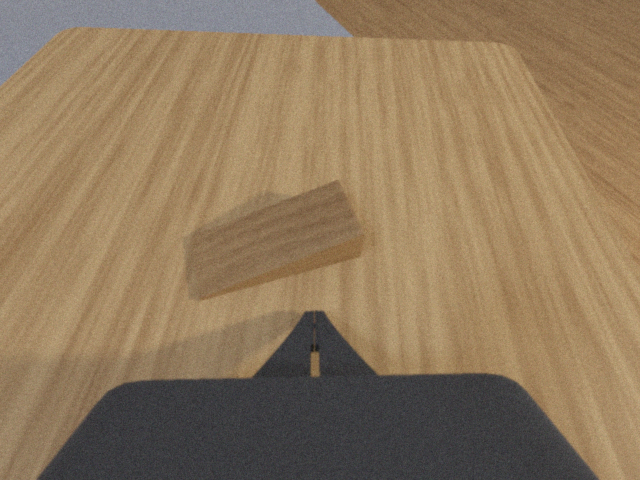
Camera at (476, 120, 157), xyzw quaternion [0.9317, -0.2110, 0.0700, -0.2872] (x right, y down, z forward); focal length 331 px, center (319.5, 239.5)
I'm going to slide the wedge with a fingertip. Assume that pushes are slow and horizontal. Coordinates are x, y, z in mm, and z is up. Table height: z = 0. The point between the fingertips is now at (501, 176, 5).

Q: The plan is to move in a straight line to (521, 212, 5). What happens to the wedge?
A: It slides, and turns counterclockwise by about 15° (seen from above).

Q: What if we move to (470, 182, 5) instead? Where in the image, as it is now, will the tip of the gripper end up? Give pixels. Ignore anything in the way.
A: (248, 329)
